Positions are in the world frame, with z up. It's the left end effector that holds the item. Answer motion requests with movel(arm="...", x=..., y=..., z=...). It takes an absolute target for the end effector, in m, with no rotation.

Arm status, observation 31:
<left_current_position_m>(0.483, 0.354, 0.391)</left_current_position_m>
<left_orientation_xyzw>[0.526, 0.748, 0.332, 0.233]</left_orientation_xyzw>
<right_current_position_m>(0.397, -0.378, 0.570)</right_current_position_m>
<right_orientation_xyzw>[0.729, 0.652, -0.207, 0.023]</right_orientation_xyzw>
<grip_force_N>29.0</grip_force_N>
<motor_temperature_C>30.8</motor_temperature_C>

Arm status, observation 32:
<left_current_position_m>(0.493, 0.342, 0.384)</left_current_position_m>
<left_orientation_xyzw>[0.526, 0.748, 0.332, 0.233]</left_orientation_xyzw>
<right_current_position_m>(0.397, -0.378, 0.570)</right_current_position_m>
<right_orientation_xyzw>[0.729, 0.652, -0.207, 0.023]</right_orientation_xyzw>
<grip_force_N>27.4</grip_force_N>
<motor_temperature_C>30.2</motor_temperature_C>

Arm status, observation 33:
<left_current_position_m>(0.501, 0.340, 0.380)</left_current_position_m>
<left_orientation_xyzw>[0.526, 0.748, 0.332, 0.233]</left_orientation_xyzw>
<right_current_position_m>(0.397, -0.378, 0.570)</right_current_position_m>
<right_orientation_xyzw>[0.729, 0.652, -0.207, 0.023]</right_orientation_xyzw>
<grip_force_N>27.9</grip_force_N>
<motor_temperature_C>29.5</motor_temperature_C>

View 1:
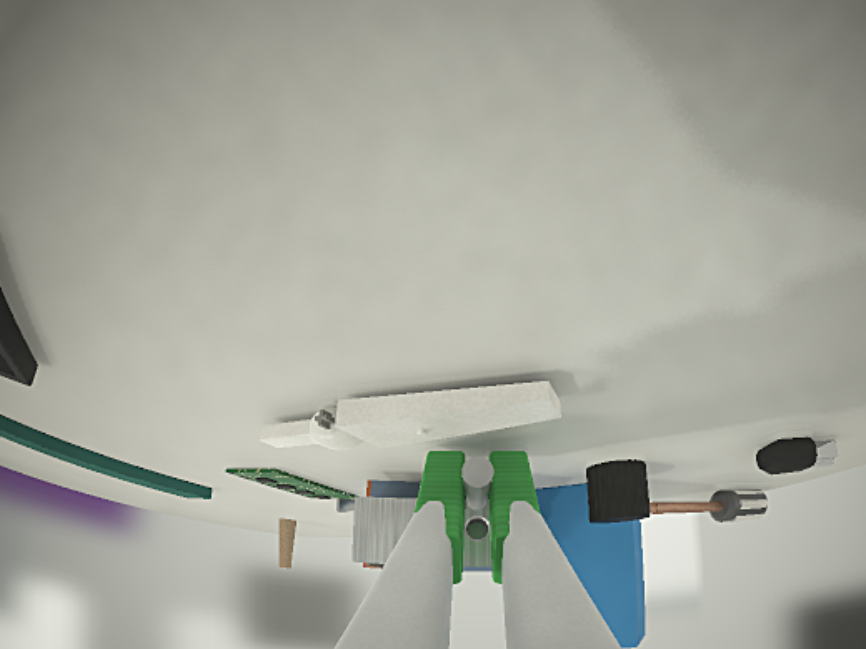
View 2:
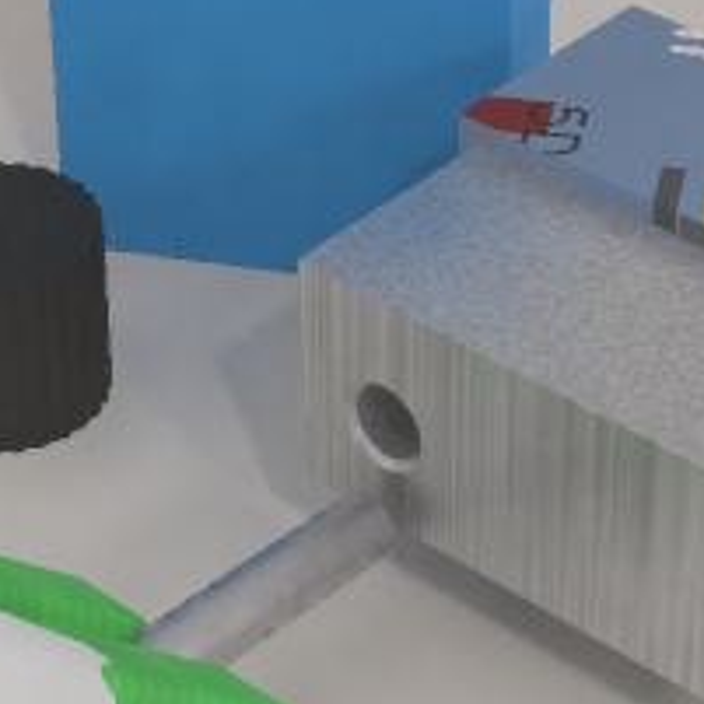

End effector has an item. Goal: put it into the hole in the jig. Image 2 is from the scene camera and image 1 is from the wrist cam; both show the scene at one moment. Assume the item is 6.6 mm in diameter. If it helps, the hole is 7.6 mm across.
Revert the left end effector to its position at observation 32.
movel(arm="left", x=0.493, y=0.342, z=0.384)
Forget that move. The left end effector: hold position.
movel(arm="left", x=0.501, y=0.340, z=0.380)
